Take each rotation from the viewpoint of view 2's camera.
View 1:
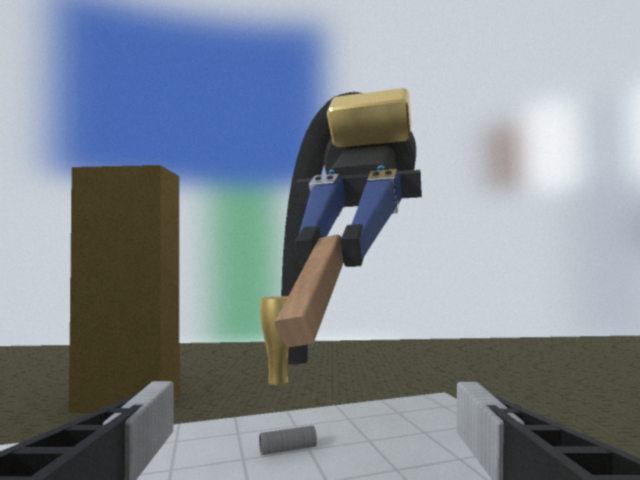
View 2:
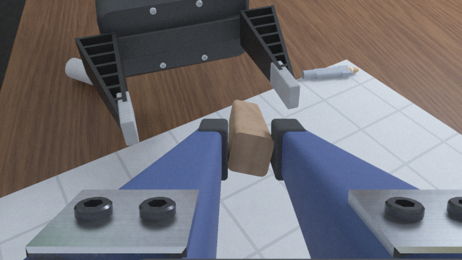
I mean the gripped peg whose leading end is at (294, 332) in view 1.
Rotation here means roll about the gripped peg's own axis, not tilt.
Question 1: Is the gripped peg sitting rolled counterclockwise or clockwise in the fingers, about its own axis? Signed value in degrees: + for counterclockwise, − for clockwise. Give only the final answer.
-12
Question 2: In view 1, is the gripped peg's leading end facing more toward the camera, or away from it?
Toward
